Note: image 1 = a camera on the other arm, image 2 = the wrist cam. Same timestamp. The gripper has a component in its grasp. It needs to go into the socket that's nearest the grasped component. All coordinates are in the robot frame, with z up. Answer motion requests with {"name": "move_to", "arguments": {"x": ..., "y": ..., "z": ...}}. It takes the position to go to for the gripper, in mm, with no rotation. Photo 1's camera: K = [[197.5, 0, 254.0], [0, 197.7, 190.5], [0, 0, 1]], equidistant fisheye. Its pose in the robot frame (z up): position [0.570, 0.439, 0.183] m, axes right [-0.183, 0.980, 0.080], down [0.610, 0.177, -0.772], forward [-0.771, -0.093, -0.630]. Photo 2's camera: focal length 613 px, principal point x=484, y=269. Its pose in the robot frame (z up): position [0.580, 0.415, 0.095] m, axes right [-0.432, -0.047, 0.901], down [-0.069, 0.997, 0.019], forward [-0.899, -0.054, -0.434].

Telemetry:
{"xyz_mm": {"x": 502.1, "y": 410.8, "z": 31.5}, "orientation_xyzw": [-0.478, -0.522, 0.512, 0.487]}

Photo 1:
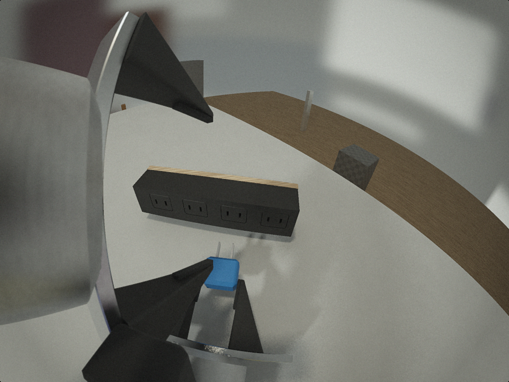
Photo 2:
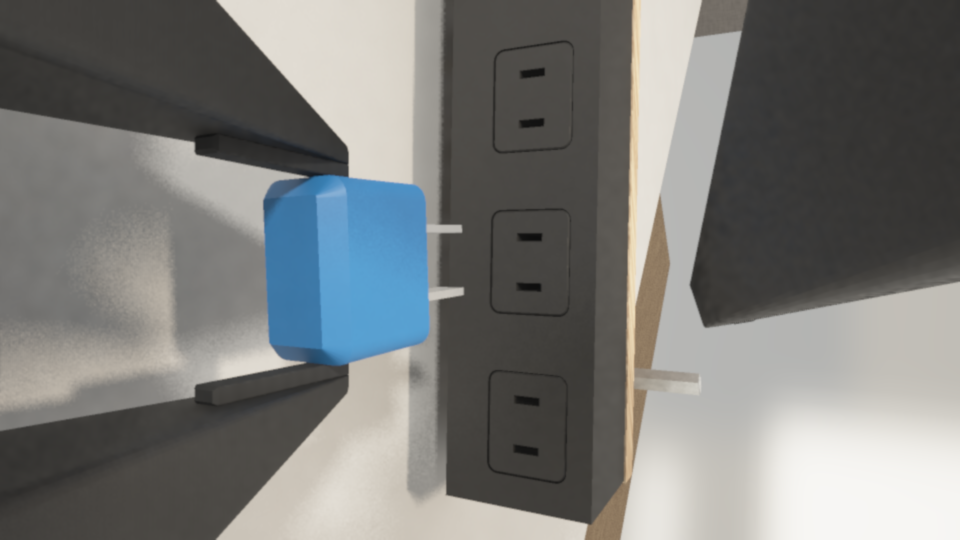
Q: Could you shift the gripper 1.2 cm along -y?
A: {"name": "move_to", "arguments": {"x": 502.1, "y": 398.8, "z": 31.5}}

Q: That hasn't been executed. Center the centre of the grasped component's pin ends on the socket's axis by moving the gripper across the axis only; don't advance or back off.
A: {"name": "move_to", "arguments": {"x": 502.1, "y": 410.8, "z": 35.0}}
